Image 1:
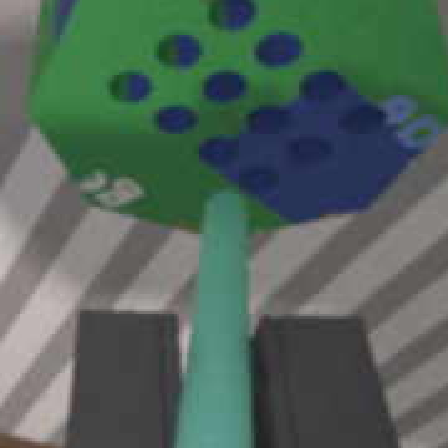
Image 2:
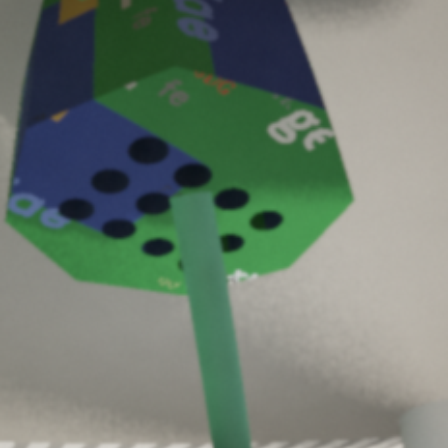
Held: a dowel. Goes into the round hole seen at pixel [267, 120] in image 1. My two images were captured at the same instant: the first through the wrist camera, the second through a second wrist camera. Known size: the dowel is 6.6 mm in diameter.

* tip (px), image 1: [225, 210]
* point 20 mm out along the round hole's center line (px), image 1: [283, 219]
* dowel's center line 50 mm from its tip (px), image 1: [218, 356]
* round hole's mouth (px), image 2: [153, 204]
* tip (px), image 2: [190, 196]
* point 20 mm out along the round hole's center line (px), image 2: [158, 299]
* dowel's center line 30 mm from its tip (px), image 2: [222, 382]
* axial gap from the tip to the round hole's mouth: 8.4 mm
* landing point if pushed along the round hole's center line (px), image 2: [186, 156]
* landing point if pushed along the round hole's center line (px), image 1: [222, 171]

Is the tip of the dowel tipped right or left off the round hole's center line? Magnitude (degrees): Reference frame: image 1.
right, 1 degree

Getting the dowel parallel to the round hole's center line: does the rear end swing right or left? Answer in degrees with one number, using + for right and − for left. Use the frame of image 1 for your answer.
1

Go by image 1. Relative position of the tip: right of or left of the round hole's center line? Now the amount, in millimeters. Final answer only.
left, 8.1 mm

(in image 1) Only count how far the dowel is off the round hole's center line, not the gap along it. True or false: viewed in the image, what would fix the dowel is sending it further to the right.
True

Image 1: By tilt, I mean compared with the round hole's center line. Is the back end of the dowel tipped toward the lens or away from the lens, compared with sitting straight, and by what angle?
Toward the lens, 33°

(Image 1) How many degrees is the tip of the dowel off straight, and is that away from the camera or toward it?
33°, away from the camera

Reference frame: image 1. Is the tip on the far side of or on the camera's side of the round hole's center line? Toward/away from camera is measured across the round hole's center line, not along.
far side

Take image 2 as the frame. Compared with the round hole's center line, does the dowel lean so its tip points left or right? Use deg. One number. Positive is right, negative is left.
-6

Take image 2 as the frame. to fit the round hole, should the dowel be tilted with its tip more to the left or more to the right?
right

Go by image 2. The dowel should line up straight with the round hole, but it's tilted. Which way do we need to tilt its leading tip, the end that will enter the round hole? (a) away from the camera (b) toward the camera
a
